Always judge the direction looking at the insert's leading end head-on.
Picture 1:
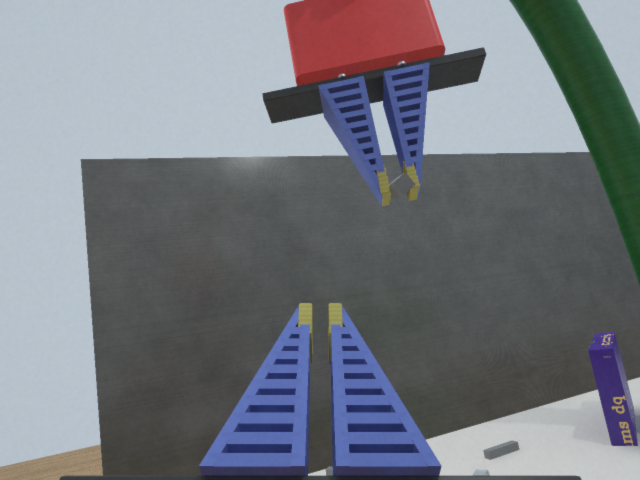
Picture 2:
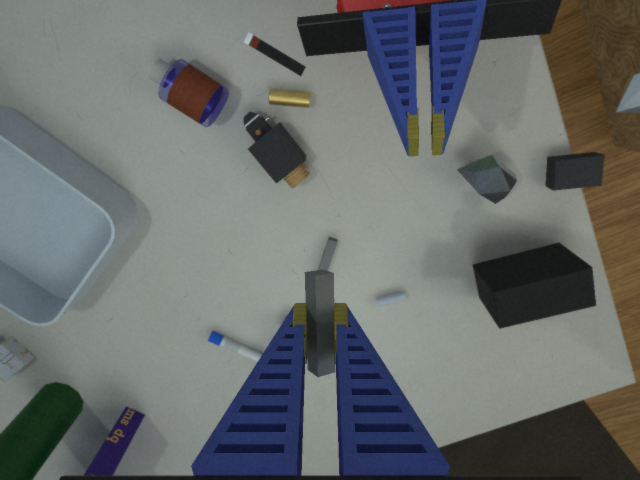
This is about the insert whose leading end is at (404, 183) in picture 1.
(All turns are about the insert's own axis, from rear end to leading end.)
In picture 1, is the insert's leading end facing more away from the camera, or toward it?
Toward

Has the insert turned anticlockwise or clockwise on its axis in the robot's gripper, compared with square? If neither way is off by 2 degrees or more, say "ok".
Anticlockwise

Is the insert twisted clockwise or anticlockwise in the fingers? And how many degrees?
Anticlockwise, 31 degrees
